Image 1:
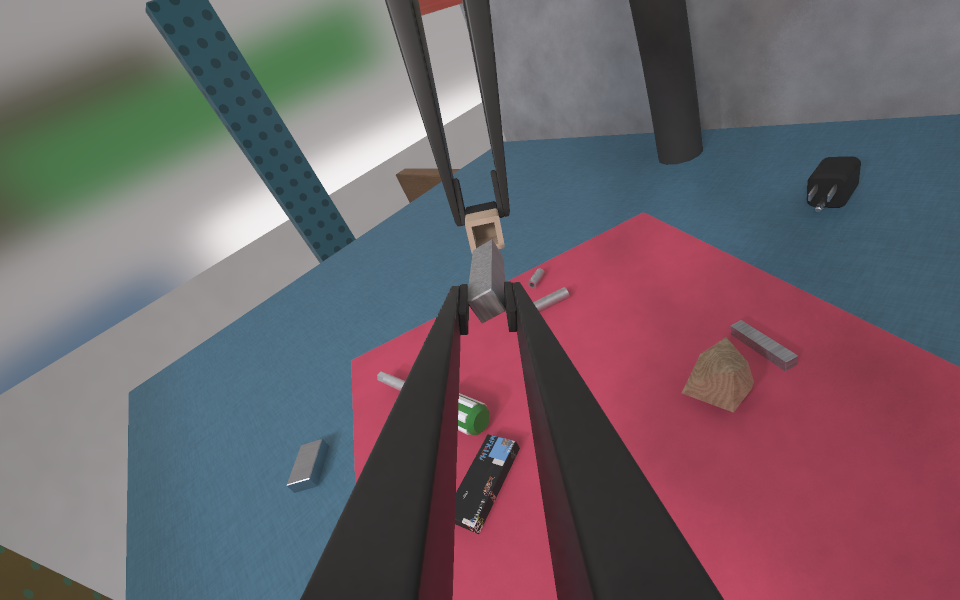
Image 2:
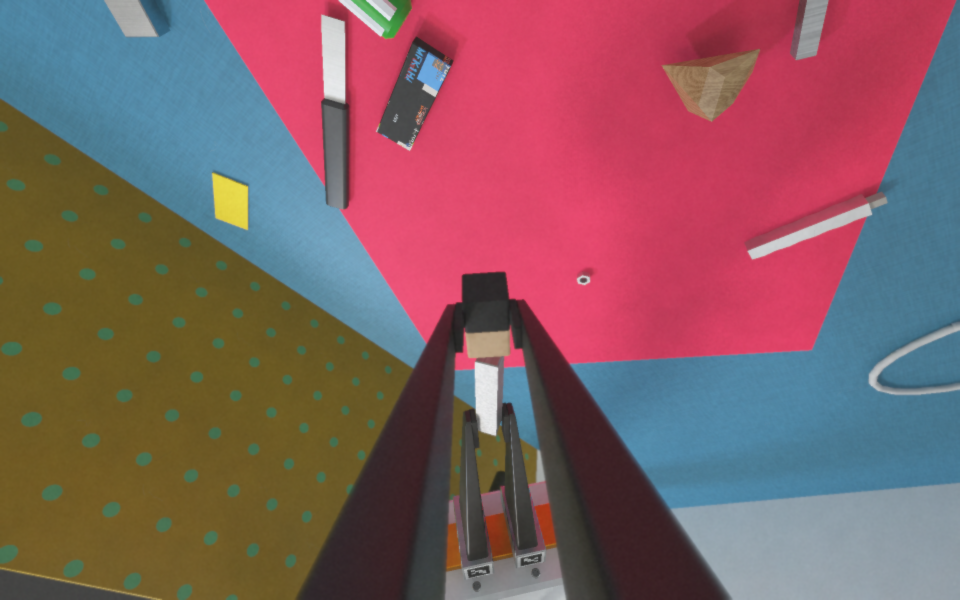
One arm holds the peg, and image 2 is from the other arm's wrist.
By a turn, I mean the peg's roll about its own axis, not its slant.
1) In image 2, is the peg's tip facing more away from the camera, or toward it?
toward

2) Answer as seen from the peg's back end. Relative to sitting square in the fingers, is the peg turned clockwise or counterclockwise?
counterclockwise

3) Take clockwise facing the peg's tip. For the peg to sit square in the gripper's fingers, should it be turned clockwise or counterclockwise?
counterclockwise

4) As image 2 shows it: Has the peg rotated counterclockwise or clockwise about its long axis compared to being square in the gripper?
clockwise

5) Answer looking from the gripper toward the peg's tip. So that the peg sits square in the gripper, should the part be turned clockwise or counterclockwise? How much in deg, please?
clockwise, 29.0°
